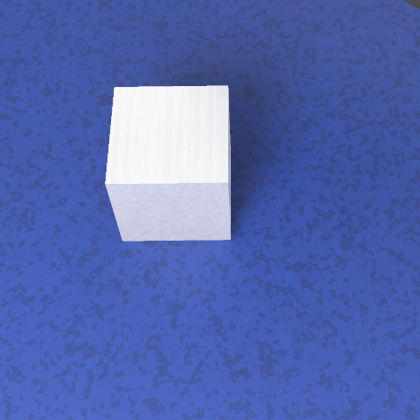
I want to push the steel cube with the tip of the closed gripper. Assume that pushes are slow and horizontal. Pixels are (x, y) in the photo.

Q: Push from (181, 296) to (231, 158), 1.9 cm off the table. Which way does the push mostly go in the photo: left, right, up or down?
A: up

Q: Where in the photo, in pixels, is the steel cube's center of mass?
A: (174, 165)

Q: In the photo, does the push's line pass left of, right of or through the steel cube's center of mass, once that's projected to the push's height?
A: Right of it

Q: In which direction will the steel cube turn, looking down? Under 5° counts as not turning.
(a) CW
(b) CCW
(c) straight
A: b
